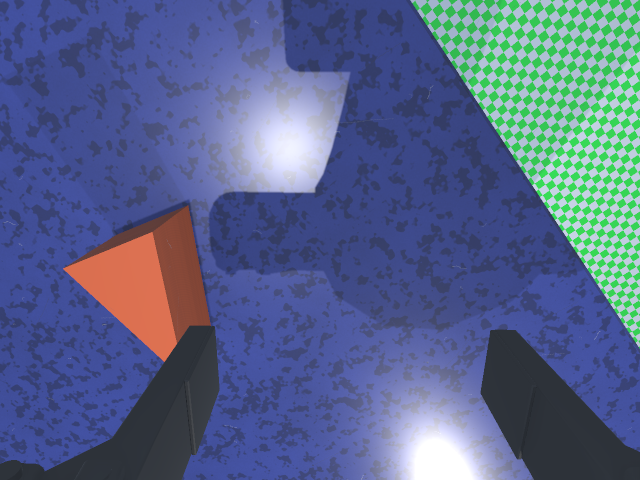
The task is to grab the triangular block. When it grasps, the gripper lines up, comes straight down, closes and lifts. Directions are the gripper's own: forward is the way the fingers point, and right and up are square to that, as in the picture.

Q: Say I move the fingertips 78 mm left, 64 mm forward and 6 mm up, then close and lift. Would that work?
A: Yes.

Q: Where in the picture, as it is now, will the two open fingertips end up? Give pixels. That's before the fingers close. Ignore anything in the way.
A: [74, 258] and [255, 261]

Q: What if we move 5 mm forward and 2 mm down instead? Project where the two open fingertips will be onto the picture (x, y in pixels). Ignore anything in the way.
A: [221, 356] and [478, 359]

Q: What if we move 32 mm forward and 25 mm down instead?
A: [241, 367] and [445, 369]

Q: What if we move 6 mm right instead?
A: [237, 358] and [504, 362]

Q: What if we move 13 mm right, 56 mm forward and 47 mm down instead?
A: [281, 376] and [453, 378]

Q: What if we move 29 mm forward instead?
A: [236, 312] and [455, 315]

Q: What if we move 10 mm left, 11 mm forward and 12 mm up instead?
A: [190, 305] and [444, 309]

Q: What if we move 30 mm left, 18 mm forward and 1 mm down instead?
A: [142, 328] and [377, 331]

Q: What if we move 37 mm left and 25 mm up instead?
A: [79, 279] and [365, 283]
